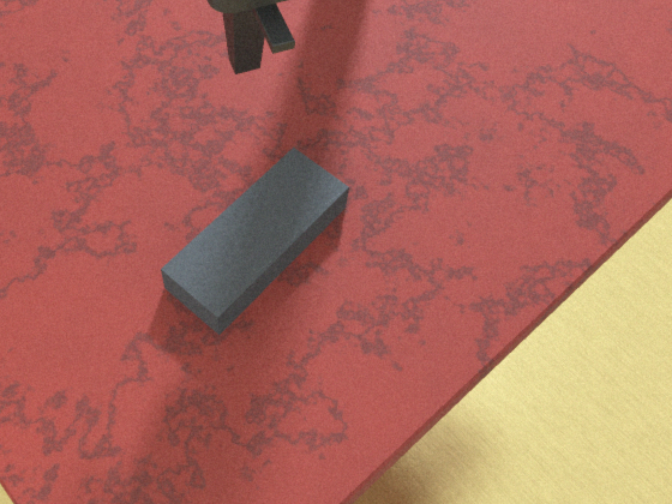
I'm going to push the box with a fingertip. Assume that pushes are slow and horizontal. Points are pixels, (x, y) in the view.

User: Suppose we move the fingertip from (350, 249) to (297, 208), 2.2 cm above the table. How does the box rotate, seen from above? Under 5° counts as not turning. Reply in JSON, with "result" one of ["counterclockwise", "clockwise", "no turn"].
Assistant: {"result": "counterclockwise"}
